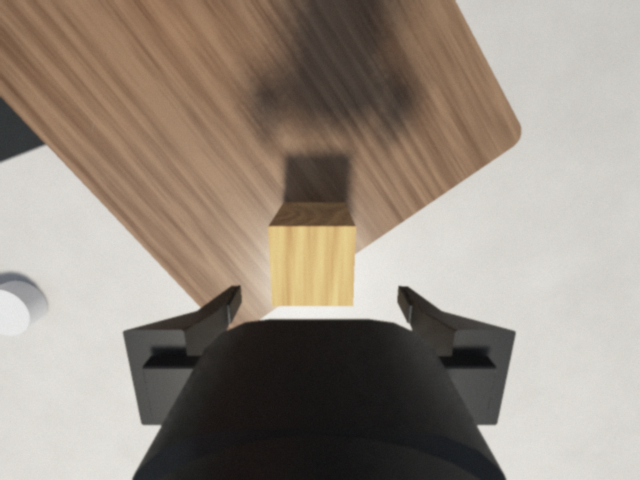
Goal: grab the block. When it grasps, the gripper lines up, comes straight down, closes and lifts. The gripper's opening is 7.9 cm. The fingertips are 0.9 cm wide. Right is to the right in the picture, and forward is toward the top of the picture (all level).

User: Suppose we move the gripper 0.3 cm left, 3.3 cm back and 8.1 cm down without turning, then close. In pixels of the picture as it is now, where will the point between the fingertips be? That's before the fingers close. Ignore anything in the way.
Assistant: (316, 284)

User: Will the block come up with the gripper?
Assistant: Yes.
